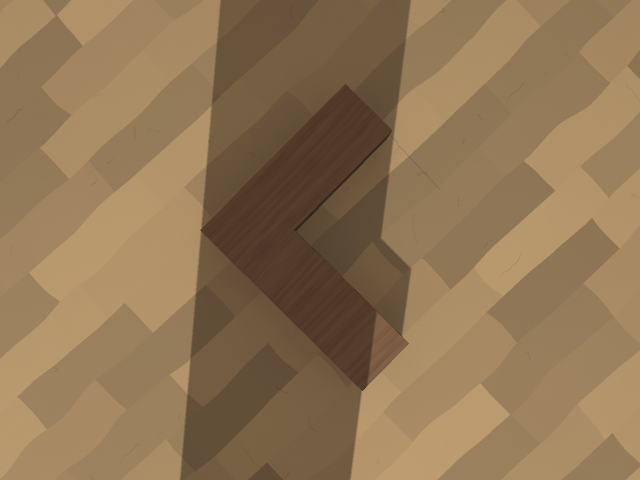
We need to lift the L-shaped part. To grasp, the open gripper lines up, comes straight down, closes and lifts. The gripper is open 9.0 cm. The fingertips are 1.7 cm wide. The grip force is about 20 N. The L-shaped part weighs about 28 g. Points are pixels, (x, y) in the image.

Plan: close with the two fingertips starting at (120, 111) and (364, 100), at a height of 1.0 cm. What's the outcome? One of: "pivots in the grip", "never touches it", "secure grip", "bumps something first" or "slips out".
bumps something first
